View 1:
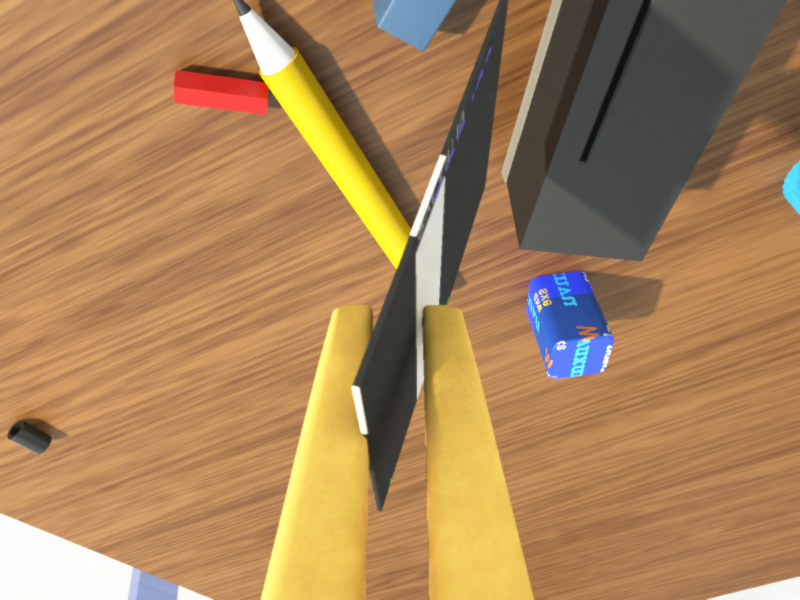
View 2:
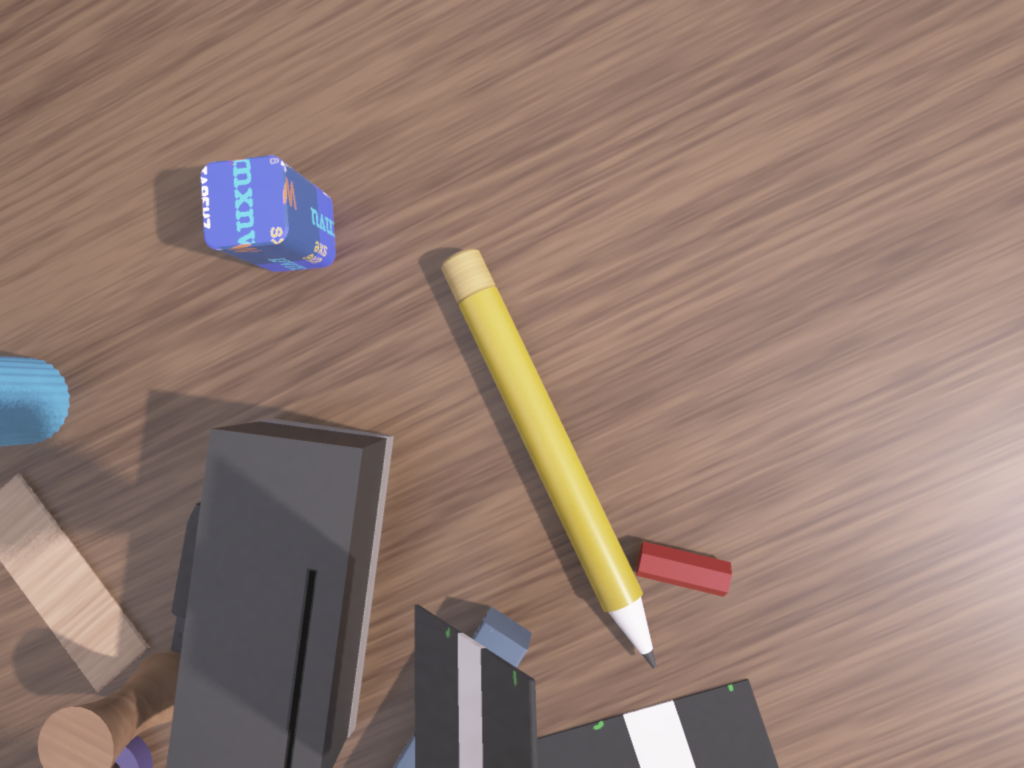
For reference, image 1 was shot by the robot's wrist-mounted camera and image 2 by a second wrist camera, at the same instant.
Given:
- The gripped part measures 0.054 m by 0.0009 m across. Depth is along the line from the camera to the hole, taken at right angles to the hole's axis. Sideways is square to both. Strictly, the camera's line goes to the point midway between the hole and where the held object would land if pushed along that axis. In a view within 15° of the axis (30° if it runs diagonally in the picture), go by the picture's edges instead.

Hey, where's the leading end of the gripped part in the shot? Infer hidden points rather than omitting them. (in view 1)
(494, 100)
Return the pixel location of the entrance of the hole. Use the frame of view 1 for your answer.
(621, 69)
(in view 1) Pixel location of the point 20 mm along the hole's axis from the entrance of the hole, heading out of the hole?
(642, 111)
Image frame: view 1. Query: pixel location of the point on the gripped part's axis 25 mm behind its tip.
(466, 180)
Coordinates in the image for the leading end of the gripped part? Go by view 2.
(416, 724)
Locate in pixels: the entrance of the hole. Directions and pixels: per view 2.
(298, 674)
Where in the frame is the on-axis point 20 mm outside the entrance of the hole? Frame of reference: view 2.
(272, 710)
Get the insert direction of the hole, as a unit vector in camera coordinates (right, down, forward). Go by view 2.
[0.00, 0.00, 1.00]
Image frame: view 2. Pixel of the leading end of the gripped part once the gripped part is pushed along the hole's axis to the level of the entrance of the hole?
(427, 686)
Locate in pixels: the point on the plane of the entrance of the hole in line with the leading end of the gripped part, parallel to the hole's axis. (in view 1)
(485, 57)
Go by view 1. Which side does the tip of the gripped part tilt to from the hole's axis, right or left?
right
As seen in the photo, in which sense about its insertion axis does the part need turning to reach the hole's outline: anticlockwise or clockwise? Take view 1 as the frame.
clockwise
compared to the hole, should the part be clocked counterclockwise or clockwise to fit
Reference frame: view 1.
clockwise
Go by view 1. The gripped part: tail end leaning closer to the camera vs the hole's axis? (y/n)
no
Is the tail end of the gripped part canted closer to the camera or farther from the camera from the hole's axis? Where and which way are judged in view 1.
farther
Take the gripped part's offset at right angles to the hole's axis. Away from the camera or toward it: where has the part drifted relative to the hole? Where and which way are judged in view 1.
Toward it
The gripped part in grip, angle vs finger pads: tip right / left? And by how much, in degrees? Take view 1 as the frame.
17° right
